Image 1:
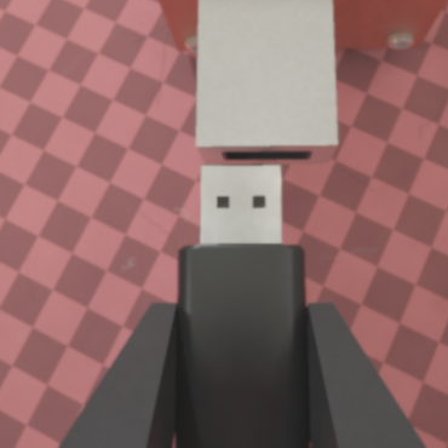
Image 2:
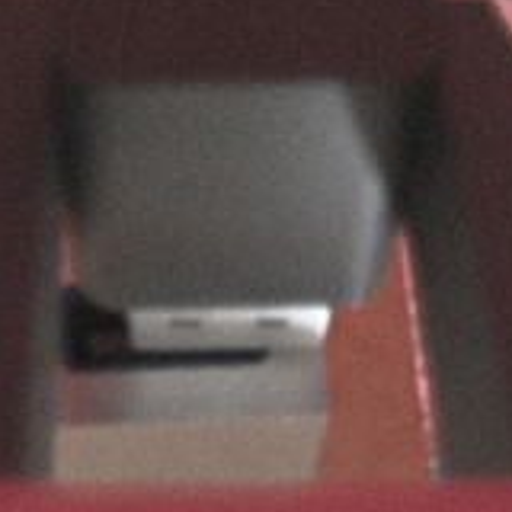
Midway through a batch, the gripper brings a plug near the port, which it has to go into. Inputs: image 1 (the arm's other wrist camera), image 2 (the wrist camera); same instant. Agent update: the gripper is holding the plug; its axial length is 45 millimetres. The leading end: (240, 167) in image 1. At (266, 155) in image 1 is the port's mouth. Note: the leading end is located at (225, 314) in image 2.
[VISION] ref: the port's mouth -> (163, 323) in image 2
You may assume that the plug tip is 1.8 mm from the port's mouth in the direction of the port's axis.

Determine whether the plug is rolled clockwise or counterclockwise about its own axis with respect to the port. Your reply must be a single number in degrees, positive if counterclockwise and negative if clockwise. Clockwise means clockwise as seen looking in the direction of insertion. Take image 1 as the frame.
-3
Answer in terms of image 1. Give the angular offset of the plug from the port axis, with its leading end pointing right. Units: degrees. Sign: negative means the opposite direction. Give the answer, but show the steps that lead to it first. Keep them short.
Leading end at (240, 167)
30 mm back along its center line: (242, 374)
If it were straight, that would be at (240, 374)
The difference has a component of 1.6 px right
At about 7.06 px/mm, that's 1.6 / 7.06 = 0.2 mm
Its back end leans asin(0.2 / 30) = 0° that way
=> 0
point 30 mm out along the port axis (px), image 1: (268, 361)
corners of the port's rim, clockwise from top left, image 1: (225, 152), (308, 151), (306, 158), (227, 159)
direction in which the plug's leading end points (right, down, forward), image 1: [-0.01, -0.98, 0.22]
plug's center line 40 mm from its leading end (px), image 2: (242, 59)
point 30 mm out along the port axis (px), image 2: (164, 152)
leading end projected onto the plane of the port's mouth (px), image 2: (224, 322)
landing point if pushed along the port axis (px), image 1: (240, 155)
